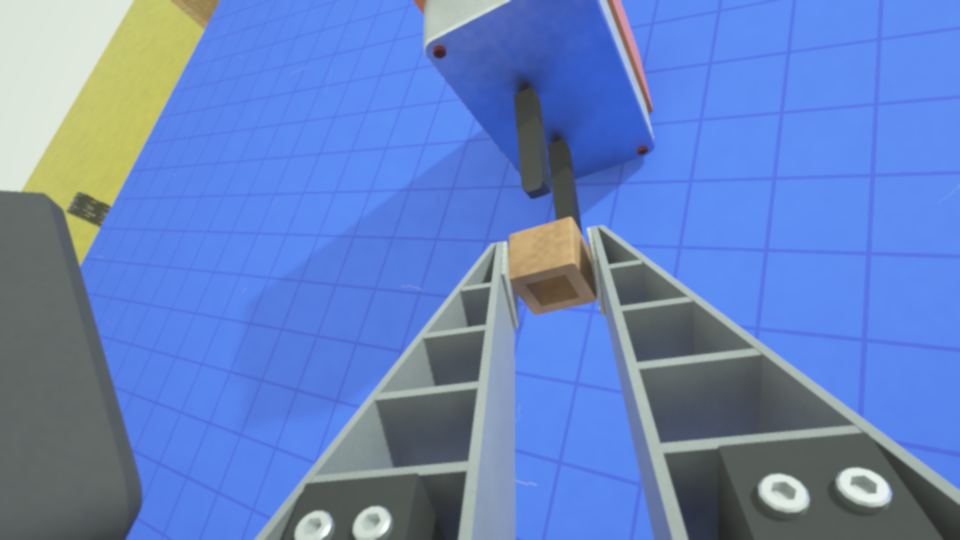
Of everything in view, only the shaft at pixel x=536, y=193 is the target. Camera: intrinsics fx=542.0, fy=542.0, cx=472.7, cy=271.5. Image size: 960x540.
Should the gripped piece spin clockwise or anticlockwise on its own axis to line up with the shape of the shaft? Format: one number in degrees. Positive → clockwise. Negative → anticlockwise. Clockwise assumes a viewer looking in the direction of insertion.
-1
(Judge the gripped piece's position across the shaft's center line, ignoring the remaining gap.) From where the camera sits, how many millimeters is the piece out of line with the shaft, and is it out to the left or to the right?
2.6 mm, to the right
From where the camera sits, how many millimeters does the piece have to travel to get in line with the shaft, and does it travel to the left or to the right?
2.6 mm, to the left
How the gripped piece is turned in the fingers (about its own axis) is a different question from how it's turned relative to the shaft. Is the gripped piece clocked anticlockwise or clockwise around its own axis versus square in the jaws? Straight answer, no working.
Anticlockwise
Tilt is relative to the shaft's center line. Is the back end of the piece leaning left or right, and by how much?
Left, 4°
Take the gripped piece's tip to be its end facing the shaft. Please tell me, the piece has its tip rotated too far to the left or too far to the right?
Too far to the right.
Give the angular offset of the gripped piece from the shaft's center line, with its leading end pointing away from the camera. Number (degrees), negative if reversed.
10
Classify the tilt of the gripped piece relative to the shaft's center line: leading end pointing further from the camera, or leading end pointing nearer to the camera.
Further
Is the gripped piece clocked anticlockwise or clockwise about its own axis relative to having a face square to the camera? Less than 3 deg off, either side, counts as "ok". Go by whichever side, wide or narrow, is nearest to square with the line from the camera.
Anticlockwise
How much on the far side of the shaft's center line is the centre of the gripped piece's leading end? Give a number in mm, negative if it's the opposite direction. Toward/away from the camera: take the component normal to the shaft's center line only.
-17.6
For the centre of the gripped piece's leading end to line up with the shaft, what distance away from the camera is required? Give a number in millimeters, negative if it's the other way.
17.6
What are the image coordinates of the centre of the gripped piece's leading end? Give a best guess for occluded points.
(551, 245)
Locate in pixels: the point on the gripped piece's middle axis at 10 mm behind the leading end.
(552, 274)
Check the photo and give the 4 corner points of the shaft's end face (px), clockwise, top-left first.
(527, 192), (540, 187), (546, 194), (533, 199)
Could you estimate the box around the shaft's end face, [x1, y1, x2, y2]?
[527, 187, 546, 199]
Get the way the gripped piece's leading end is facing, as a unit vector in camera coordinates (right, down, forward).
[0.06, -0.79, 0.60]
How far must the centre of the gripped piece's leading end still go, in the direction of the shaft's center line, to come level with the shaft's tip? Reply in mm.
30.4 mm
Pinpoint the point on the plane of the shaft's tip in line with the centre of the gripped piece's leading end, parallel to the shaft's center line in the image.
(541, 158)
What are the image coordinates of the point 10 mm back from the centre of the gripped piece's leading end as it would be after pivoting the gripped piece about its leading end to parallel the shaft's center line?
(555, 277)
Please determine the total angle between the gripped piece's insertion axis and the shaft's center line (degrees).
11
